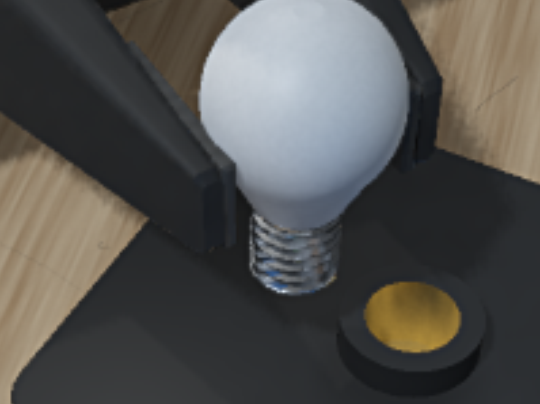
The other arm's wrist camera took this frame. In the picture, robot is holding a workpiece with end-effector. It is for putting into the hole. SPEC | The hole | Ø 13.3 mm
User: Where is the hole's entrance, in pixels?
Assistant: (412, 316)
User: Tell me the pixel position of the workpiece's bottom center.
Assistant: (294, 265)
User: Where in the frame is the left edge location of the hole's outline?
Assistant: (365, 312)
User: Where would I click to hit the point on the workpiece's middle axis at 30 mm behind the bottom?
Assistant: (305, 76)
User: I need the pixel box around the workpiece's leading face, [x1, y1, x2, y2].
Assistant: [251, 235, 337, 297]
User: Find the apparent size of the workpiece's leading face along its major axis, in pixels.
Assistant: 87 px
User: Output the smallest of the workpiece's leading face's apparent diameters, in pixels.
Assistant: 62 px
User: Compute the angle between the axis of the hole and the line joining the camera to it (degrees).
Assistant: 44°
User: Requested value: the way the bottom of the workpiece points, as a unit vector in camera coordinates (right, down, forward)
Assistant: [0.00, 0.56, 0.83]
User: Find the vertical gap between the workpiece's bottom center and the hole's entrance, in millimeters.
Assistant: 10.8 mm
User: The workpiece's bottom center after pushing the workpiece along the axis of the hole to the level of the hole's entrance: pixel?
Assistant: (291, 322)
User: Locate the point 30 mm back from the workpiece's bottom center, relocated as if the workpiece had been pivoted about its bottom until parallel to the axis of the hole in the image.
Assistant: (304, 77)
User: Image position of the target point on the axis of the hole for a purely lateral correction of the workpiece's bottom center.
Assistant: (421, 259)
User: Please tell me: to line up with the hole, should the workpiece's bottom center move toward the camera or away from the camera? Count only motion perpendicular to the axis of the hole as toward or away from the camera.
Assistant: away
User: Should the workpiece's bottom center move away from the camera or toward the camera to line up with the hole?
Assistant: away
